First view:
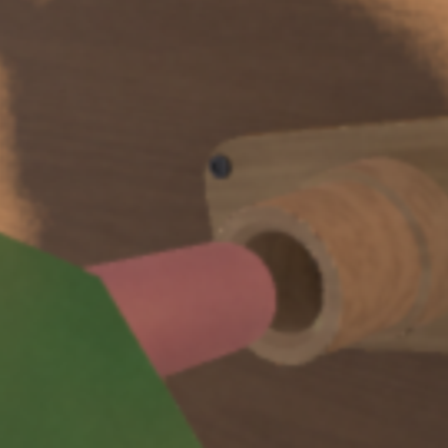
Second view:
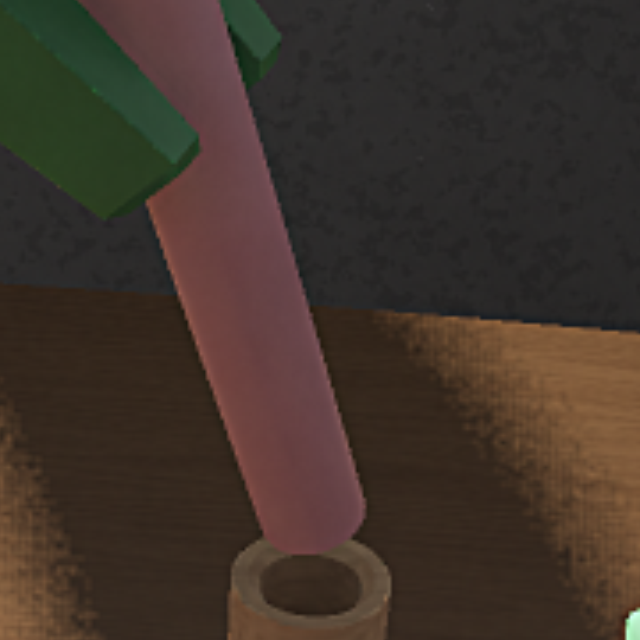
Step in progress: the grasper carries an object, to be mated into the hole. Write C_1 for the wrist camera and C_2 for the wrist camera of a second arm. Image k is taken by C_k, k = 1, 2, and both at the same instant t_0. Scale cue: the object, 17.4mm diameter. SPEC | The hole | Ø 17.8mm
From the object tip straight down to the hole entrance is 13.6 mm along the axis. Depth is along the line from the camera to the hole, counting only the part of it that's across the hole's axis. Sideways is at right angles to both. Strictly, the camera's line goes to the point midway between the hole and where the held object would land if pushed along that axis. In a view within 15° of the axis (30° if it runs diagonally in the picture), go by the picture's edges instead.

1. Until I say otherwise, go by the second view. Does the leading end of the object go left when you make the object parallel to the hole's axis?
yes
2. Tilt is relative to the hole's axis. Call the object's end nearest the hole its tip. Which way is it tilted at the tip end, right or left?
right
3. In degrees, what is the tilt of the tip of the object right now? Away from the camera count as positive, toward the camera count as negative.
+10.5°
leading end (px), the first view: (224,295)
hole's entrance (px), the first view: (272,284)
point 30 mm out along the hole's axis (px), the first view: (154,327)
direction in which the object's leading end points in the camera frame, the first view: [0.54, 0.05, 0.84]
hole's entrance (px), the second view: (311,576)
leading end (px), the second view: (313,515)
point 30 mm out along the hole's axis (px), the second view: (323,427)
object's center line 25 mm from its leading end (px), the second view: (277,403)
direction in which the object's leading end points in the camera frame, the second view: [0.22, 0.70, 0.68]
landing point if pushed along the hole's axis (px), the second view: (308,581)
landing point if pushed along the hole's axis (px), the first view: (275,277)
